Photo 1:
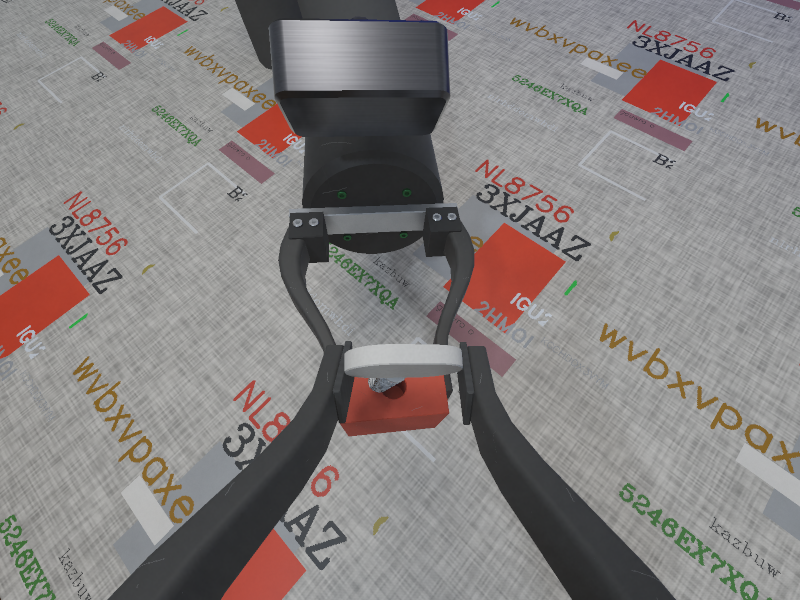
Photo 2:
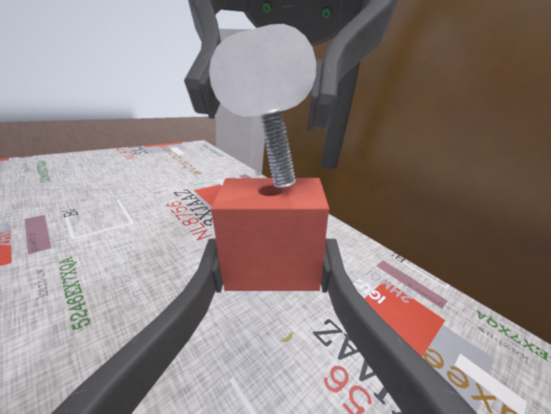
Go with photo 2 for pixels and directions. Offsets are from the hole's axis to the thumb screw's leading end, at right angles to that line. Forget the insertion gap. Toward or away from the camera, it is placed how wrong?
Too much toward the camera
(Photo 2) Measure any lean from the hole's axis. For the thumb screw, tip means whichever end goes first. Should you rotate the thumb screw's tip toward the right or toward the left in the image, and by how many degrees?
Toward the left, 11°
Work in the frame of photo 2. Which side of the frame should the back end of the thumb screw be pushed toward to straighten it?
Right
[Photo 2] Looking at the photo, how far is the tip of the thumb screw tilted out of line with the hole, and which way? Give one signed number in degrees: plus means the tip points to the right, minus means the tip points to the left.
11°
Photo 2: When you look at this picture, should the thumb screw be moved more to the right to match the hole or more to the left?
left
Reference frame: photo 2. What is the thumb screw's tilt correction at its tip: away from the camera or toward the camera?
The tip needs 7° away from the camera.
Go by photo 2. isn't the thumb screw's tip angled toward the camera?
yes
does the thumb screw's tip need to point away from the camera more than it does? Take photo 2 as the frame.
yes
